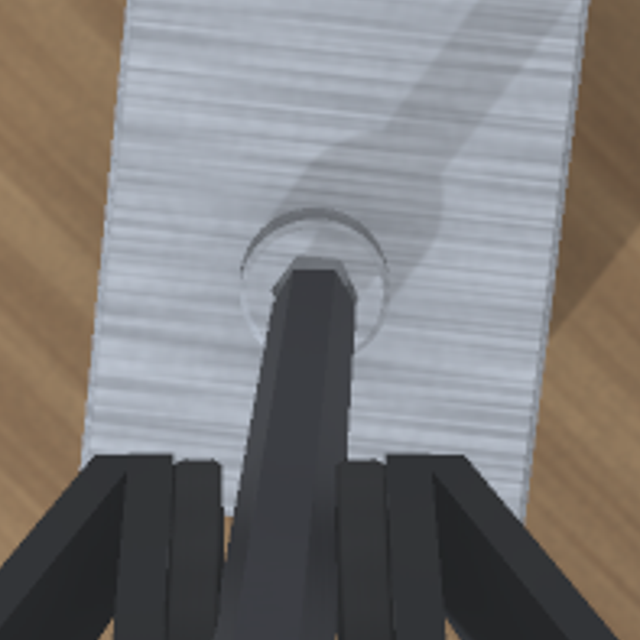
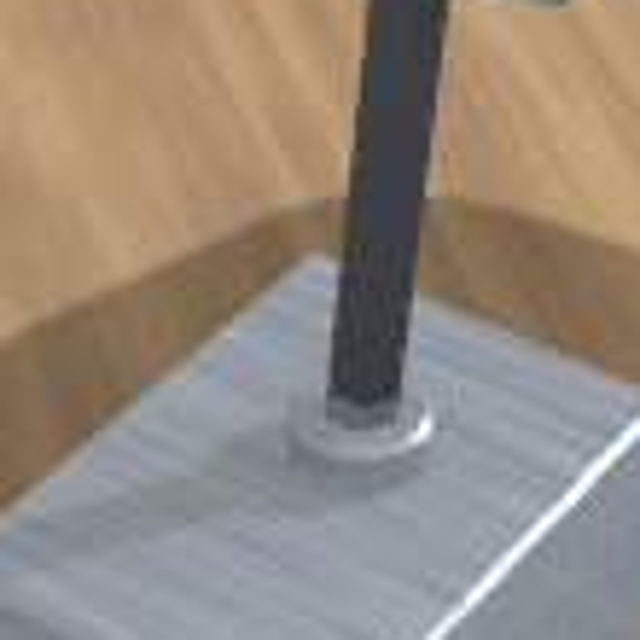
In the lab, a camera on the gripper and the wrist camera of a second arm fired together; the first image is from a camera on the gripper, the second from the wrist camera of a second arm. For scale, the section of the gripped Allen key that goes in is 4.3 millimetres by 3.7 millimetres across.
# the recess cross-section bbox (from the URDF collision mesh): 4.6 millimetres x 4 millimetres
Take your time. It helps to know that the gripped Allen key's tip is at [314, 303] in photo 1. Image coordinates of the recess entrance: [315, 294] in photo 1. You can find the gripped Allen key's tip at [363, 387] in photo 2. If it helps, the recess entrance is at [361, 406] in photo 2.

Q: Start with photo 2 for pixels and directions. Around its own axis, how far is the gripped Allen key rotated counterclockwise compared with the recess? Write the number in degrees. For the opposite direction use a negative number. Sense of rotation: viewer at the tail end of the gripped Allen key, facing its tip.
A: 6
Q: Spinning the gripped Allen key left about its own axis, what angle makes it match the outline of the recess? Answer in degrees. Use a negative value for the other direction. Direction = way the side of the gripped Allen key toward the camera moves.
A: 6
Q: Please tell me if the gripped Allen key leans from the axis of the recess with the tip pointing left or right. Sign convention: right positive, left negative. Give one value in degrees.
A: -5
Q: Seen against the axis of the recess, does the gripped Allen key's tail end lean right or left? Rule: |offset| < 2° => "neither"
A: right
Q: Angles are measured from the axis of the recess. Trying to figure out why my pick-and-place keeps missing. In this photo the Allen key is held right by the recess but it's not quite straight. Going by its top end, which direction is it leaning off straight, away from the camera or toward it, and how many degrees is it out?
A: Away from the camera, 2°
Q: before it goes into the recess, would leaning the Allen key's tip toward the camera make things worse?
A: yes
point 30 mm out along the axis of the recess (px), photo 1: [329, 506]
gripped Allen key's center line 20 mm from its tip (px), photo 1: [294, 465]
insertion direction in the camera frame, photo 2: [0.02, 0.82, 0.58]
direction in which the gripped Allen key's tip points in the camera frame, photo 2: [-0.07, 0.83, 0.55]
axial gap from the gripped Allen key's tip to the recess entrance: 1.3 mm
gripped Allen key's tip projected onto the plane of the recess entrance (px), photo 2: [363, 405]
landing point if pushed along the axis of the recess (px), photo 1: [314, 296]
